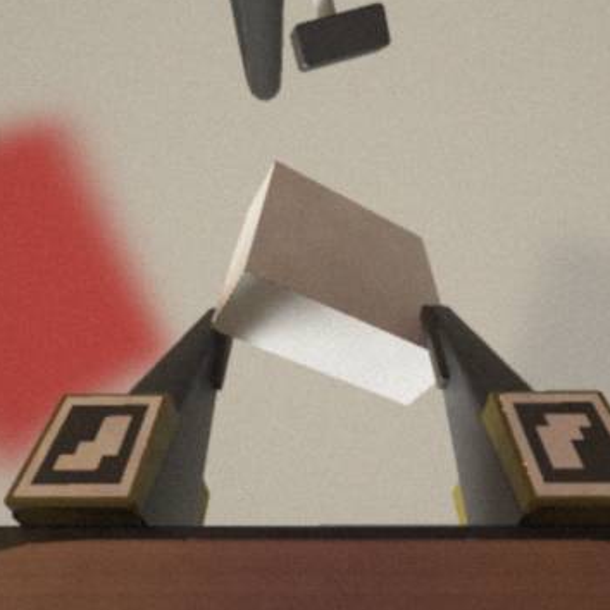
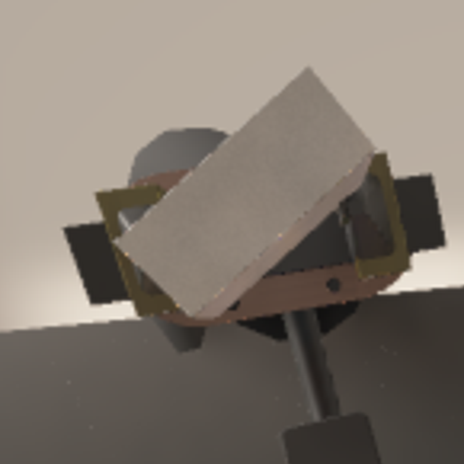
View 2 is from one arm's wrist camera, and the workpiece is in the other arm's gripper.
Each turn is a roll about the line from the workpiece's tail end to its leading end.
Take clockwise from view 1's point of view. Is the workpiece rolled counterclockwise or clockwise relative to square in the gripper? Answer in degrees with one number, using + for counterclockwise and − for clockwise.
-30.6

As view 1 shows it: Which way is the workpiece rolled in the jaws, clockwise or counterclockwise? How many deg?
30.6° clockwise

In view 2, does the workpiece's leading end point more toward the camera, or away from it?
Toward

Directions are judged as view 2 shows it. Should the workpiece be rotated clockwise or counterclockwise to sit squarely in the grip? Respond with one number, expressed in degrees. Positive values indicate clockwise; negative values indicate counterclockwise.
30.6

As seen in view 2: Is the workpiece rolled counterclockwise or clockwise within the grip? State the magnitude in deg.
30.6° counterclockwise
